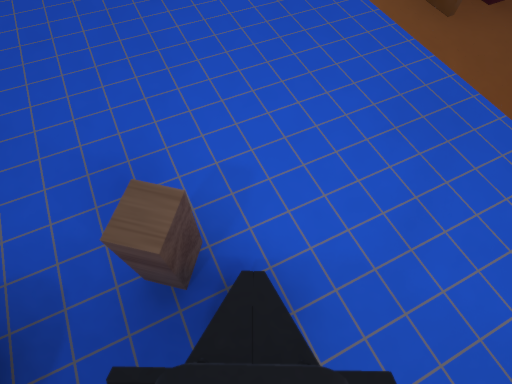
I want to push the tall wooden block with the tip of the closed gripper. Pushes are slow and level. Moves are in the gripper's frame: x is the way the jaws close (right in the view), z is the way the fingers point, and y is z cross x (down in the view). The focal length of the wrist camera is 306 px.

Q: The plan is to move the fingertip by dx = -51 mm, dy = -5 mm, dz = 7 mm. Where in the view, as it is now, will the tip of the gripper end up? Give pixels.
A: (166, 259)

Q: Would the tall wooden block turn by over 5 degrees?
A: Yes

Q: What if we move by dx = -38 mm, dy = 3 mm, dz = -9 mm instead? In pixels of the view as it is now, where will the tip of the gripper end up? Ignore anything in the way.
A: (183, 289)
